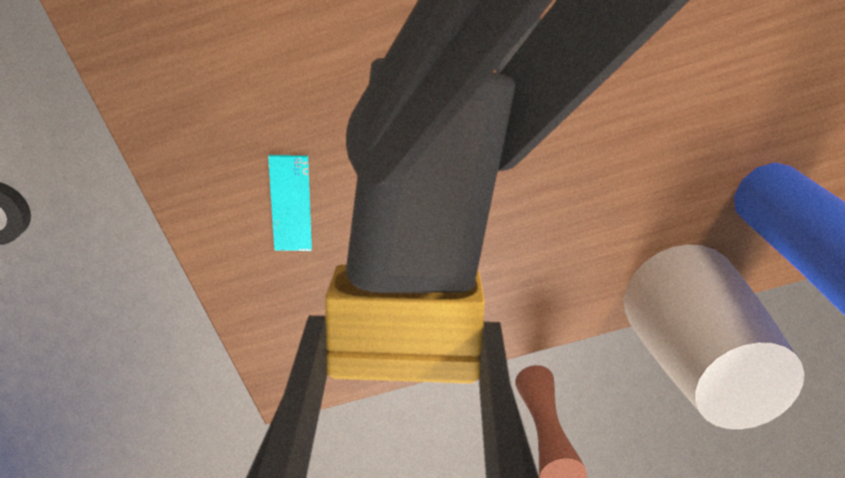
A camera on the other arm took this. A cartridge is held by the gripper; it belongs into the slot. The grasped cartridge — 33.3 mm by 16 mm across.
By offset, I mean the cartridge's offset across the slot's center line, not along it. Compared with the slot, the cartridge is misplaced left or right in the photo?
Right

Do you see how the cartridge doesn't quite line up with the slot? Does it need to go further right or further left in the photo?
It needs to go further left.

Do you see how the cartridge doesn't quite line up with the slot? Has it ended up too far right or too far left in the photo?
It's ended up too far right.

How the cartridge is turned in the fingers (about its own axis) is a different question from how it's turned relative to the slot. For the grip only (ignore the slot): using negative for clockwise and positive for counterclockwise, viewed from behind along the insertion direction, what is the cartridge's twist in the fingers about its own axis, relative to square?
-24°

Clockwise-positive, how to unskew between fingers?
-24°

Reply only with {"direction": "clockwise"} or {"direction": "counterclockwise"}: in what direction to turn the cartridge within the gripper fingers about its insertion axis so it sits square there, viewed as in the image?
{"direction": "counterclockwise"}

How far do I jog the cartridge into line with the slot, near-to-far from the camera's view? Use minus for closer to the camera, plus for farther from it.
+3.1 mm

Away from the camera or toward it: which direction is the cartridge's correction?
Away from the camera.

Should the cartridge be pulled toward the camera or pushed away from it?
pushed

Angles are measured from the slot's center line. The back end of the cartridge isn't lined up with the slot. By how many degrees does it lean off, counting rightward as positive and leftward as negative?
+7°

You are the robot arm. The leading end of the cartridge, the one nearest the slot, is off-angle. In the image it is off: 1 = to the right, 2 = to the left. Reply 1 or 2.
2

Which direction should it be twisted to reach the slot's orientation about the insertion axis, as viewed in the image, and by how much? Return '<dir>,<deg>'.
clockwise,17
